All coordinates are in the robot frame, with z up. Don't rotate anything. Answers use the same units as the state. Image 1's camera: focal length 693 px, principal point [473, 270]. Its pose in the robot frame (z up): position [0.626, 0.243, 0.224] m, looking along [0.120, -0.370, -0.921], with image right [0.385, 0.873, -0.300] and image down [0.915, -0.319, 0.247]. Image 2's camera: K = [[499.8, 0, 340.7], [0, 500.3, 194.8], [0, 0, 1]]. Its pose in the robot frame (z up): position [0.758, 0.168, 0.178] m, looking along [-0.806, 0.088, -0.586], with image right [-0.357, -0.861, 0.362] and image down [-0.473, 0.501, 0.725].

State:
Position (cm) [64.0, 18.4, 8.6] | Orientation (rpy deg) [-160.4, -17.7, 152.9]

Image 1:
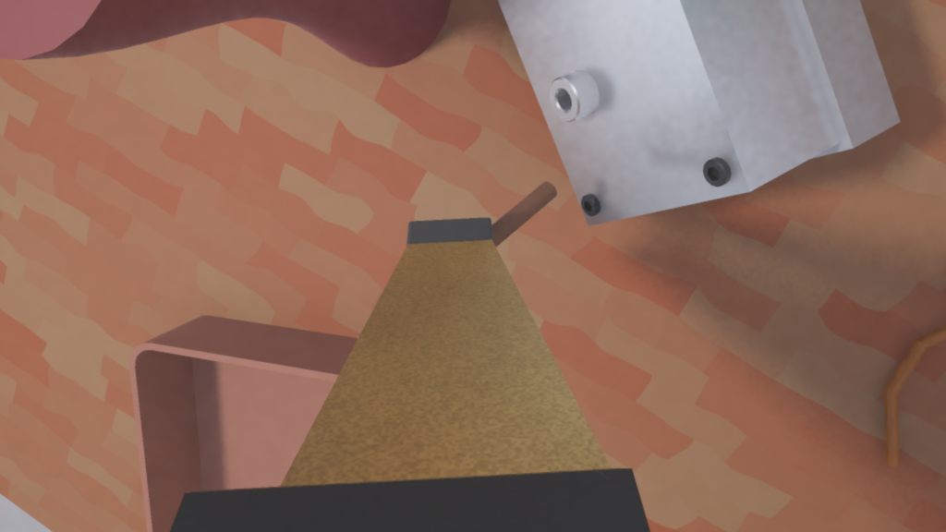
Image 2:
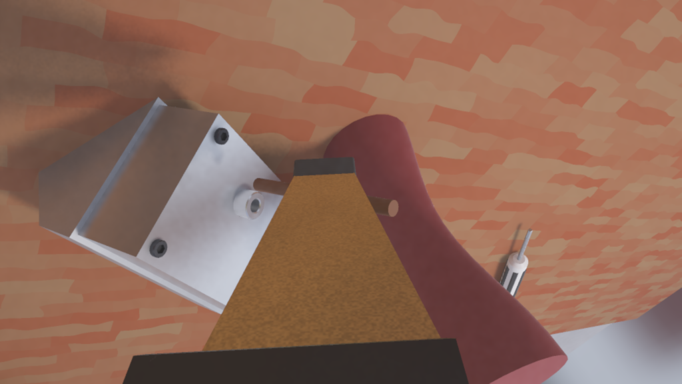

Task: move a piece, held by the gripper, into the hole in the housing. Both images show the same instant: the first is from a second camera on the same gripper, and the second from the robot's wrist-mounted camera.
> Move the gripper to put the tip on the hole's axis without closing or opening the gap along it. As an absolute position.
[62.2, 18.5, 8.7]
